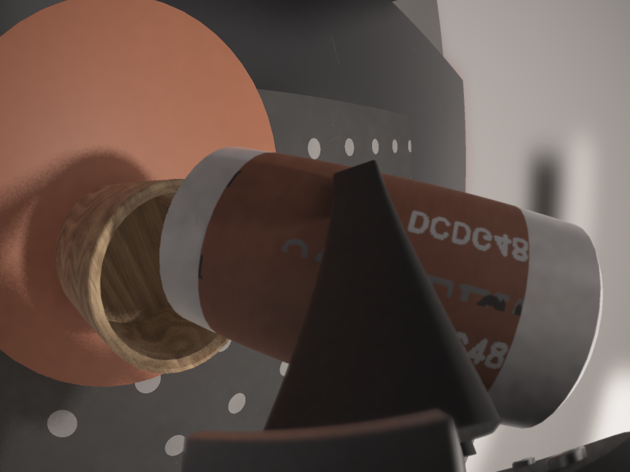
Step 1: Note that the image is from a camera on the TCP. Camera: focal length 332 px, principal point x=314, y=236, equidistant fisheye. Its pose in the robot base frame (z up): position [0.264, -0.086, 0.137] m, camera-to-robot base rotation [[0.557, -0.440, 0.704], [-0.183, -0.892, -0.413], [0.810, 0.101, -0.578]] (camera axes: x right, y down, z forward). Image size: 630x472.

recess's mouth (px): x=184, y=280
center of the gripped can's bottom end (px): x=217, y=234
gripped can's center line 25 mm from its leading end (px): x=306, y=261
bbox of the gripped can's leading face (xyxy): [160, 154, 258, 311]
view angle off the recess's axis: 34.5°
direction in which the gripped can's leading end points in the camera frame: [-0.92, -0.24, 0.29]
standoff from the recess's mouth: 8.3 mm
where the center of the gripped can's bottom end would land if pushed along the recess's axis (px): x=199, y=231
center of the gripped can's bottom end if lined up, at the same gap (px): x=201, y=287
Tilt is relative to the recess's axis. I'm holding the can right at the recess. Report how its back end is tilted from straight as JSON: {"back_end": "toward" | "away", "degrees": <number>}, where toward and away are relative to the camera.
{"back_end": "away", "degrees": 19.0}
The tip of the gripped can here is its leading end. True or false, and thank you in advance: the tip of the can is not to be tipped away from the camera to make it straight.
False
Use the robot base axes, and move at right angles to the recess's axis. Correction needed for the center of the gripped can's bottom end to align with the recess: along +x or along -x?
-x
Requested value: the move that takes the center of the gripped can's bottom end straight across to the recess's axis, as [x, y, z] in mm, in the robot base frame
[-9.7, -10.1, 0.0]
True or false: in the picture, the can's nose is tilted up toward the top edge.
True
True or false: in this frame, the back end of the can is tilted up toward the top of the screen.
False
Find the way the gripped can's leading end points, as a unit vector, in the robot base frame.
[-0.20, 0.27, -0.94]
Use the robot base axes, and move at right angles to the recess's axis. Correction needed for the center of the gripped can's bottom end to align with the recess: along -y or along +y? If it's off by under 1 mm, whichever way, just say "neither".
-y
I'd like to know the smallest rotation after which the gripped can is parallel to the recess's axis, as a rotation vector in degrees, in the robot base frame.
[-16, -12, 0]
